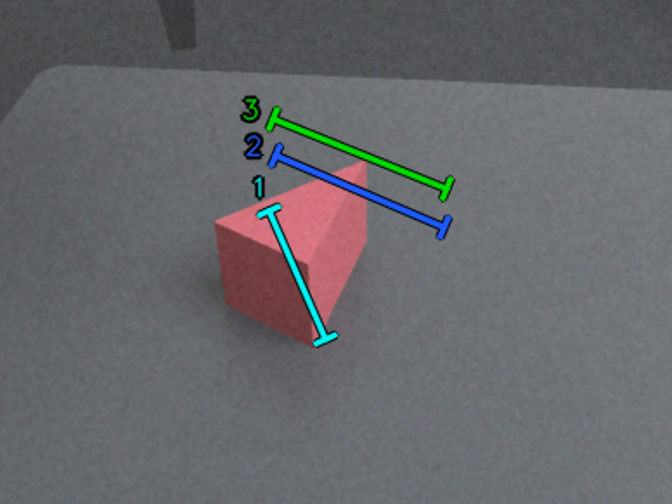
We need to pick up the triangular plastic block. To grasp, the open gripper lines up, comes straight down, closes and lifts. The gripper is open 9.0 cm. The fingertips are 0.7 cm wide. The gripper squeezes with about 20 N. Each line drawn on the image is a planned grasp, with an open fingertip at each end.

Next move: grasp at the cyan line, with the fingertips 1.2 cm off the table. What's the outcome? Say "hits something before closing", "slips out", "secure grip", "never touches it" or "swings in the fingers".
secure grip
